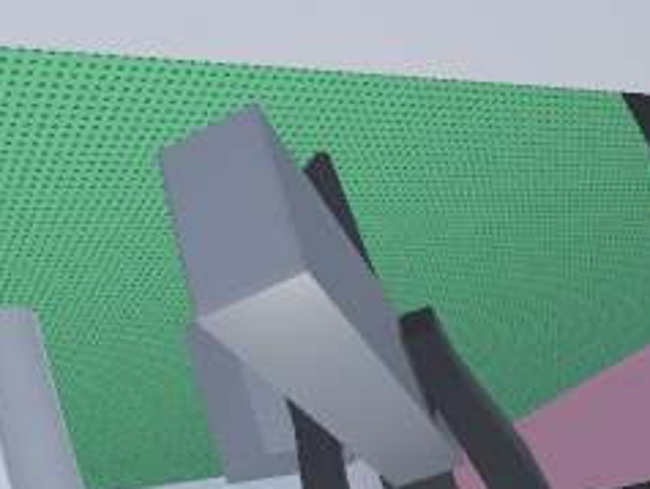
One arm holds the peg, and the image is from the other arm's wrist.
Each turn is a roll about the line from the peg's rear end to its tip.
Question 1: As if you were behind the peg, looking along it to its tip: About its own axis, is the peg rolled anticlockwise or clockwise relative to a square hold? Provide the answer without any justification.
Clockwise
